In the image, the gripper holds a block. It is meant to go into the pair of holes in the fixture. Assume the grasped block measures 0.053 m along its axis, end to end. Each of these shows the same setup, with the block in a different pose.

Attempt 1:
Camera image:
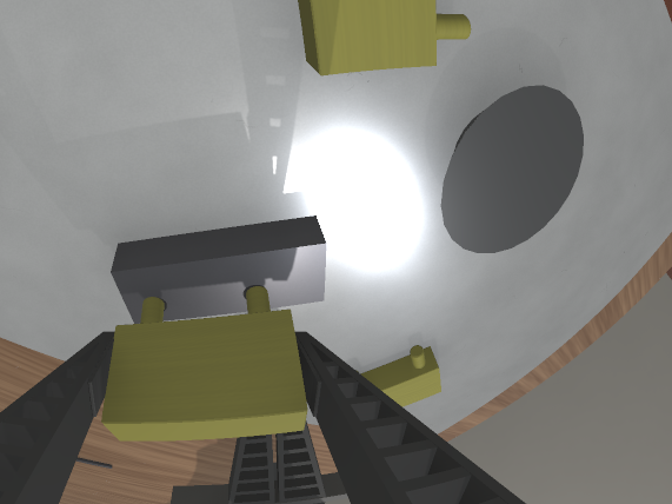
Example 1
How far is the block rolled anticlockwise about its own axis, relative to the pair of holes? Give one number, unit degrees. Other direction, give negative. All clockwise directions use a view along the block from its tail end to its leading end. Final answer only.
-1

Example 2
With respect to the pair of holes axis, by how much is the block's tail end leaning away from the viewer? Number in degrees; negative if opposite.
+3

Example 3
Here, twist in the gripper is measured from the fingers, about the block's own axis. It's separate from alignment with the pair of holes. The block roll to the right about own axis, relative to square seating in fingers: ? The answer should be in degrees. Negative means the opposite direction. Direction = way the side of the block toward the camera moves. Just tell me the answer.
-9

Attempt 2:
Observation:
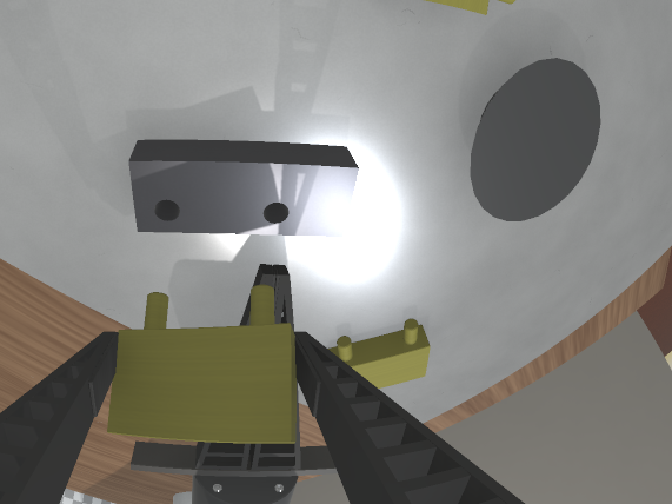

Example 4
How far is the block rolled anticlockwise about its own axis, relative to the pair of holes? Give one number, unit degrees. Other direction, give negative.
+17

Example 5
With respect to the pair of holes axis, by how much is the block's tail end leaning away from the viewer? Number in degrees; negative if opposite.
+22

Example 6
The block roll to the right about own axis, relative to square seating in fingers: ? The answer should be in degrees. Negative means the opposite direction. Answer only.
-18

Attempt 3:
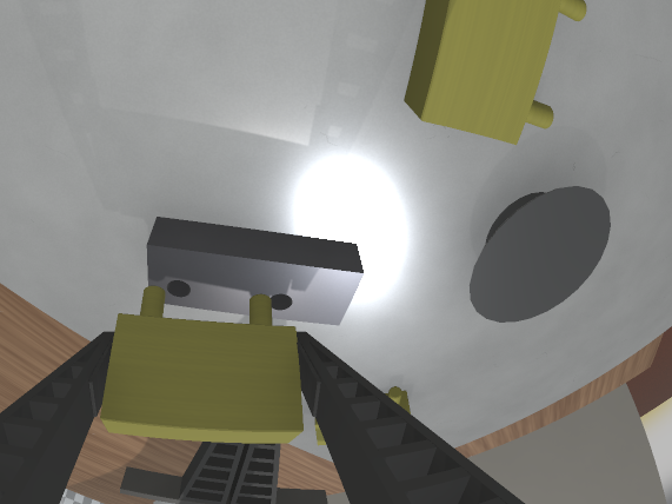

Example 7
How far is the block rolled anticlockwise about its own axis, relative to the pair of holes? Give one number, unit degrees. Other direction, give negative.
-1

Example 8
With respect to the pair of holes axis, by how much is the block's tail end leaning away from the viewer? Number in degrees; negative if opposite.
+8

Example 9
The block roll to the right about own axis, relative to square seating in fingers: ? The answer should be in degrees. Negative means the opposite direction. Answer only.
+5

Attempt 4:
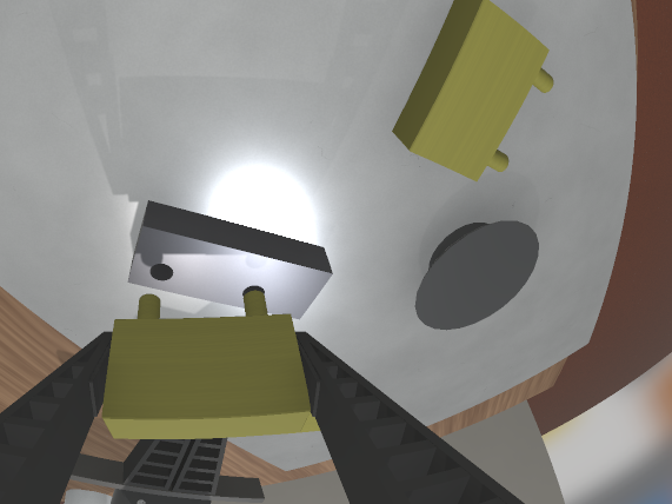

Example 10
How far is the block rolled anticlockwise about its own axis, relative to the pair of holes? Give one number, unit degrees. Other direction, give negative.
+18

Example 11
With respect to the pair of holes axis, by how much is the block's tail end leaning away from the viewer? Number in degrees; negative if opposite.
+1

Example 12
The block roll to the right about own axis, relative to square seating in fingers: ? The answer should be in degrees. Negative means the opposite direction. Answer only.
-1

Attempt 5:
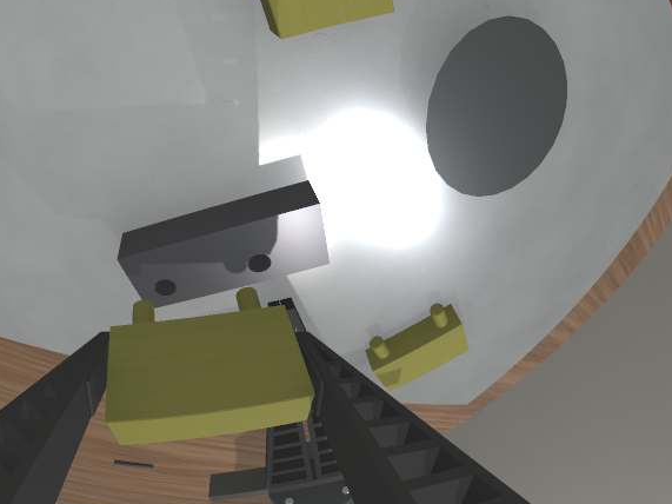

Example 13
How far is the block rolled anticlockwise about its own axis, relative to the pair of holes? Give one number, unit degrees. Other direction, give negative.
-15

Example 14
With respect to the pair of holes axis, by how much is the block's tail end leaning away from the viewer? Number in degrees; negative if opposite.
-1

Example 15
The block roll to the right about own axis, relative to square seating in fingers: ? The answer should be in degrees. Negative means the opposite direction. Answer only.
-4

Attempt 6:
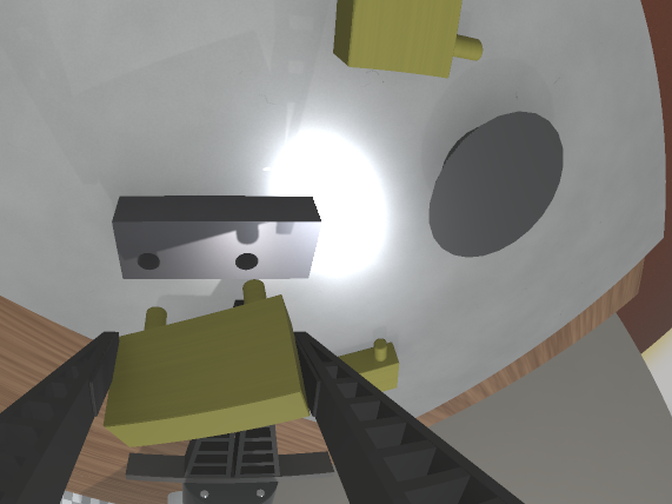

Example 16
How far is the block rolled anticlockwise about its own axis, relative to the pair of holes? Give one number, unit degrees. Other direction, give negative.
+21

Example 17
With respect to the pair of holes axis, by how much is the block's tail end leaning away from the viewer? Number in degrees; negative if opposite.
-4

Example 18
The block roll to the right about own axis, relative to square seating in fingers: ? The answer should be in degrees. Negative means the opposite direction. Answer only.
-21

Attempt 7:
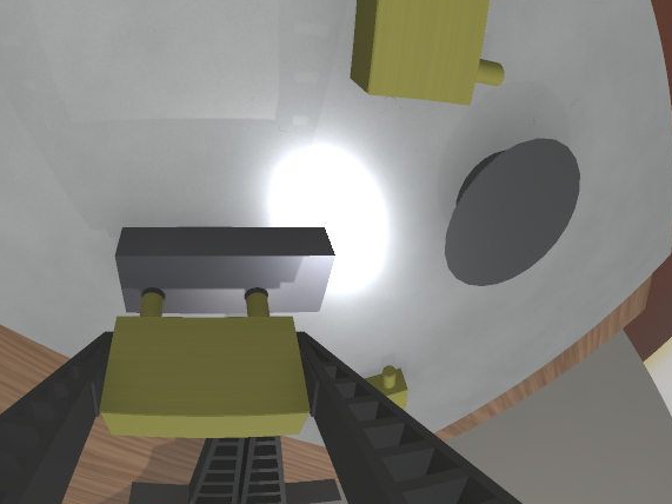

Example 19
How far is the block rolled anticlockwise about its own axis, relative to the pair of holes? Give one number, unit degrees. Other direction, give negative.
0

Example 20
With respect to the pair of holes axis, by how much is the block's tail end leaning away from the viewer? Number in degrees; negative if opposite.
0

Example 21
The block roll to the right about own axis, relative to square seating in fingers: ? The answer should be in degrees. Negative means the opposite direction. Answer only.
0

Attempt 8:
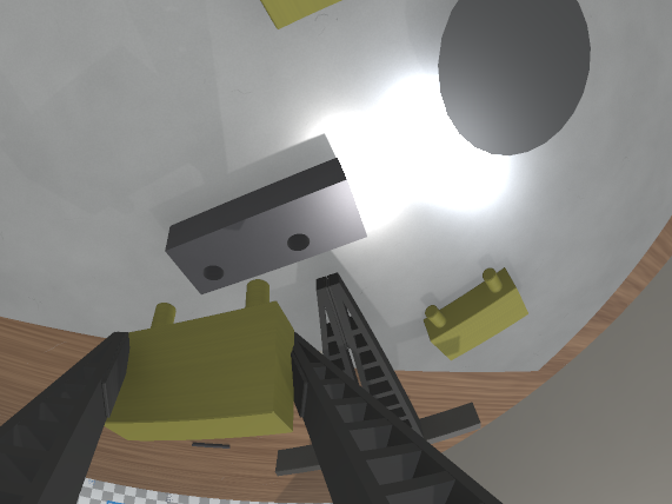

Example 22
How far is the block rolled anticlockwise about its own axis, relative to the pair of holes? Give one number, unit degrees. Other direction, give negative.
-1

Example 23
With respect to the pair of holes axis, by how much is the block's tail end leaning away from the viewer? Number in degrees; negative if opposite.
+2

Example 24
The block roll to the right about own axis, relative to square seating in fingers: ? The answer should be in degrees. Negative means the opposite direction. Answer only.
-29
